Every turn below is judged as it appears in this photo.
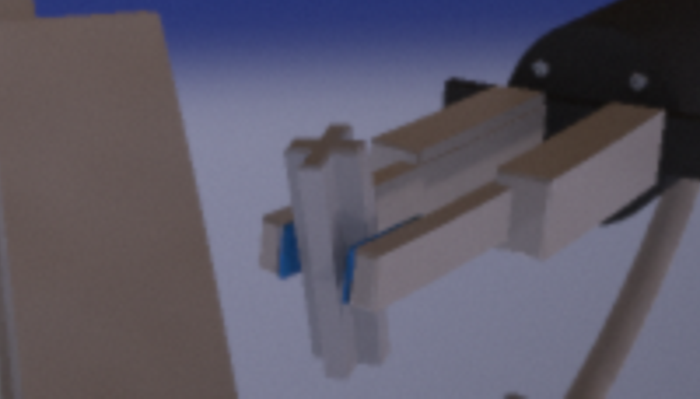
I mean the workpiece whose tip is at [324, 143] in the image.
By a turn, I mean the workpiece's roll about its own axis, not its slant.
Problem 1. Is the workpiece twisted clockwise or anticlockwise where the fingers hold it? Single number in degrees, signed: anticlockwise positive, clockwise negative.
18

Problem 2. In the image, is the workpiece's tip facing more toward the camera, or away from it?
toward
